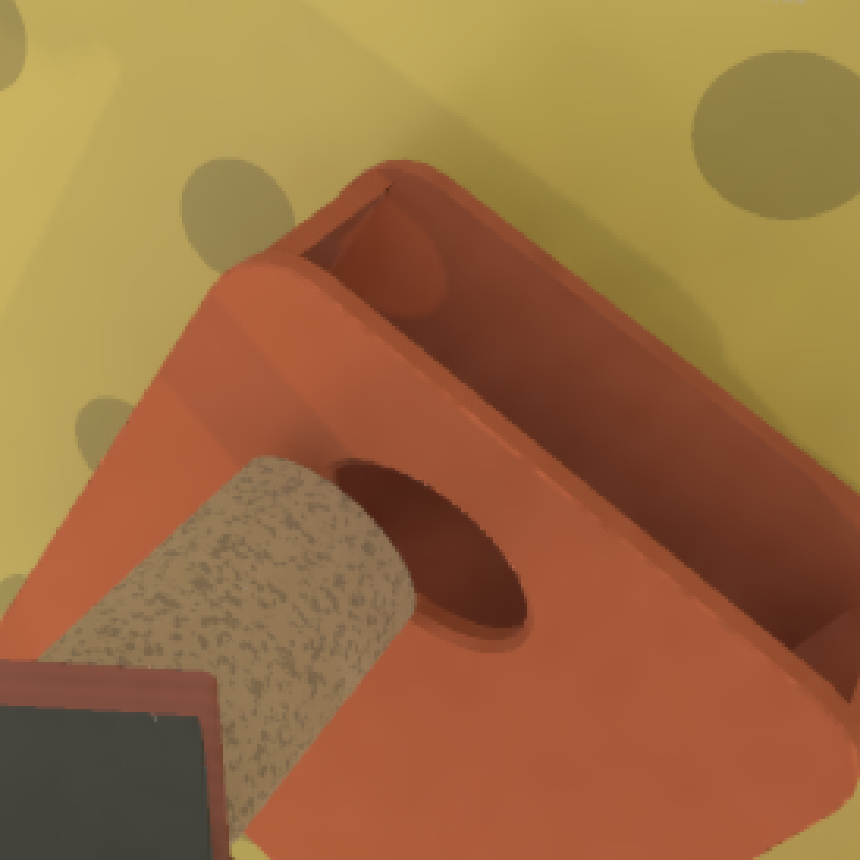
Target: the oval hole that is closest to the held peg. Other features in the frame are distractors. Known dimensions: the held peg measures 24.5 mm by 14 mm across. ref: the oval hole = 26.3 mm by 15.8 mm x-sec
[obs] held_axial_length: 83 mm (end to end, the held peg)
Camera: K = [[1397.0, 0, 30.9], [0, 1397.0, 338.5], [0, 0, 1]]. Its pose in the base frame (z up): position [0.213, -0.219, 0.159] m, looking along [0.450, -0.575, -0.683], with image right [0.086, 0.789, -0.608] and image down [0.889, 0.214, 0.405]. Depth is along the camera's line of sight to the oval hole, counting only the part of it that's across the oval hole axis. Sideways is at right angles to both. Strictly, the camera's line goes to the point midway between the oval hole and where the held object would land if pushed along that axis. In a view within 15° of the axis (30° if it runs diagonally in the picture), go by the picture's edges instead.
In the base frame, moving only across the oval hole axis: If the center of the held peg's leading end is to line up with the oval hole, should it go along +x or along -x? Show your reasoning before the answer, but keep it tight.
Move right ≈ 8.7 mm, along [0.50, 0.87, 0.00]
Move to the far side ≈ -3.2 mm, along [0.87, -0.50, 0.00]
x: 8.7 × 0.5 + -3.2 × 0.87 = 1.6 mm
Answer: +x

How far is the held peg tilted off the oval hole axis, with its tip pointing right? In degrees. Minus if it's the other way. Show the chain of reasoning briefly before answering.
Tip at (331, 535)
20 mm back along its center line: (242, 632)
If it were straight, that would be at (242, 632)
The difference has a component of 0.0 px left
At about 9.99 px/mm, that's 0.0 / 9.99 = 0.0 mm
Its rear end leans asin(0.0 / 20) = 0° that way
Answer: 0

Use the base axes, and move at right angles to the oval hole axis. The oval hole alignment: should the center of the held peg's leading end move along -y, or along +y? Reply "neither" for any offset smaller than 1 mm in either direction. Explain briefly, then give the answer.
Move right ≈ 8.7 mm, along [0.50, 0.87, 0.00]
Move to the far side ≈ -3.2 mm, along [0.87, -0.50, 0.00]
y: 8.7 × 0.87 + -3.2 × -0.5 = 9.2 mm
Answer: +y

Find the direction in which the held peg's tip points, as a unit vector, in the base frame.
[0.00, 0.00, -1.00]

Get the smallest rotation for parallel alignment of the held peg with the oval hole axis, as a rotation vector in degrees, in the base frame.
[0, 0, 0]

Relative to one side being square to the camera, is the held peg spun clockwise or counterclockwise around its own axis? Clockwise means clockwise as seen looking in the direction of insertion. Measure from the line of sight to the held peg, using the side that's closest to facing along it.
Clockwise

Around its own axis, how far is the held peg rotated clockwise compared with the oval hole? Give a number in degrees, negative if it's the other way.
4

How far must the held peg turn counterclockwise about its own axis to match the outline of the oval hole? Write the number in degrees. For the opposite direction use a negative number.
4

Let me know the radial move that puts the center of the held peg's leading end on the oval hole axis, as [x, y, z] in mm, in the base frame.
[1.6, 9.1, 0.0]
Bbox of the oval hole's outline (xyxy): [323, 466, 523, 645]
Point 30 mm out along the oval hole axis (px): (290, 713)
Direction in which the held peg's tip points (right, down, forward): [0.61, -0.40, 0.68]
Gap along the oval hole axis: 3.4 mm
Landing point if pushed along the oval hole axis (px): (345, 520)
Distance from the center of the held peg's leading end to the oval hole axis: 9.2 mm
